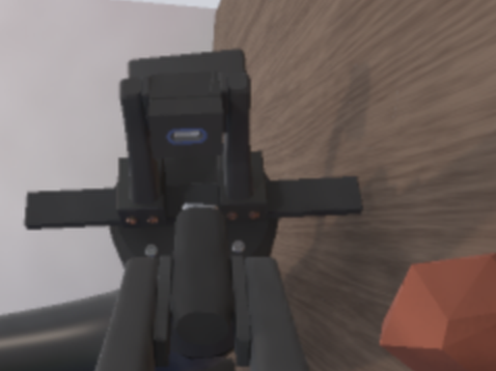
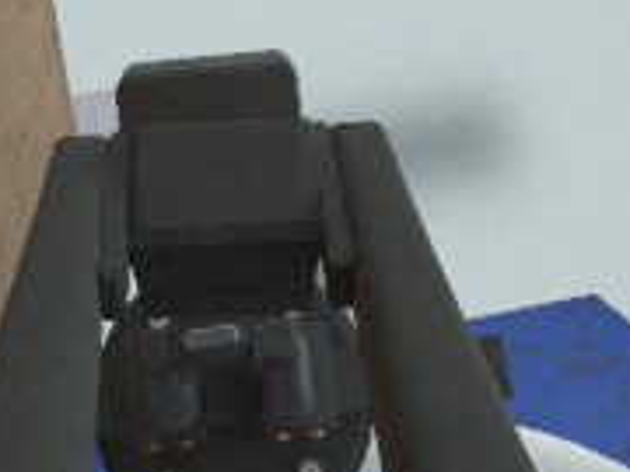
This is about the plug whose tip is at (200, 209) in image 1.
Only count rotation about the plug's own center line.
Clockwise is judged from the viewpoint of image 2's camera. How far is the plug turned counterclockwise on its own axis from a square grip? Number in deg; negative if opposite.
4
